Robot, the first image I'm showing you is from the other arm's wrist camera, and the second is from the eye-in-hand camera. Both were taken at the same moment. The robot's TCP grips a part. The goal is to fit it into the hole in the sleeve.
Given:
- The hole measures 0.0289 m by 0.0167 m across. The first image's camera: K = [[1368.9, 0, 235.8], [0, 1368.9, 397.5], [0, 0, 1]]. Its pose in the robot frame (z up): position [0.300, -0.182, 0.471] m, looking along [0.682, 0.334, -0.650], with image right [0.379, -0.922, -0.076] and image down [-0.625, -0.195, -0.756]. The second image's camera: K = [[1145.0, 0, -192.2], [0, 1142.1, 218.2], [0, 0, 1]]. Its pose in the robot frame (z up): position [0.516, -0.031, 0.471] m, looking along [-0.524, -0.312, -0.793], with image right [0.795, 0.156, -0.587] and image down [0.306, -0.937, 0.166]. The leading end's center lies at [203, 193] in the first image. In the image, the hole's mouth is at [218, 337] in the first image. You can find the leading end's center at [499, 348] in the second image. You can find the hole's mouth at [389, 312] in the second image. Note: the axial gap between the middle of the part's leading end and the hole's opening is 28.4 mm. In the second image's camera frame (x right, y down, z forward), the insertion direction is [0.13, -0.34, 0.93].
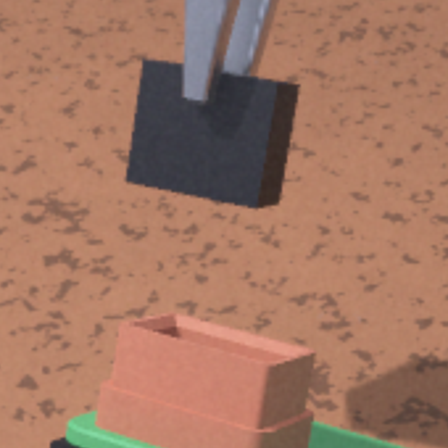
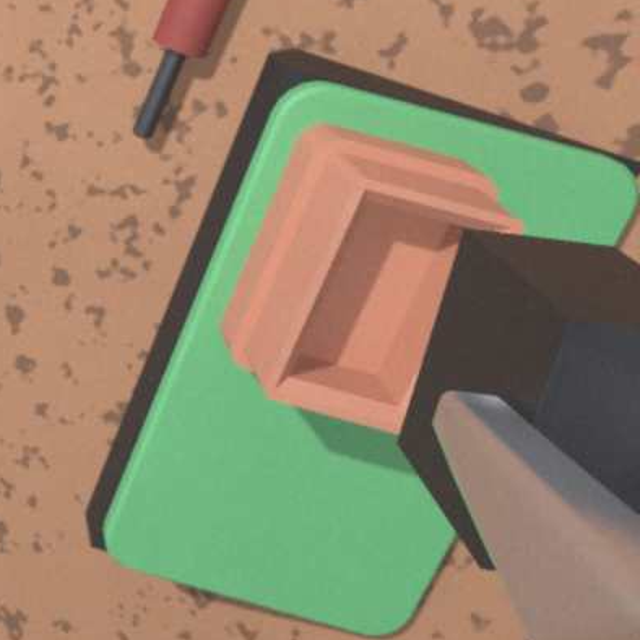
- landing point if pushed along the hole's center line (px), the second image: [411, 257]
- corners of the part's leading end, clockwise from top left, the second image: [463, 227], [613, 245], [534, 462], [396, 442]
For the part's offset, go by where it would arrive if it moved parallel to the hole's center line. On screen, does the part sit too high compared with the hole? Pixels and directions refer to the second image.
Yes
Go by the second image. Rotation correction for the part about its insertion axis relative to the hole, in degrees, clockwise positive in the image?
+9
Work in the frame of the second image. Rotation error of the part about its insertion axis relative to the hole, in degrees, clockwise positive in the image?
-9
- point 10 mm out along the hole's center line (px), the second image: [414, 344]
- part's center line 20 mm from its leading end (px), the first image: [218, 95]
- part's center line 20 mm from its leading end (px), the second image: [586, 437]
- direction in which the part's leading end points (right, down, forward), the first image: [-0.16, 0.95, 0.25]
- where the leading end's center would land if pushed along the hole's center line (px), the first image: [181, 327]
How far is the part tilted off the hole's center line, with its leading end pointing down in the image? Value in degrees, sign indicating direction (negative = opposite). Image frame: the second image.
0
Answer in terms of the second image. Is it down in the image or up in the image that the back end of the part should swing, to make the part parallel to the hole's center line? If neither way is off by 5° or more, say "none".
none
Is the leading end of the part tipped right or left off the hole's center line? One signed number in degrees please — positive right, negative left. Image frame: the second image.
0
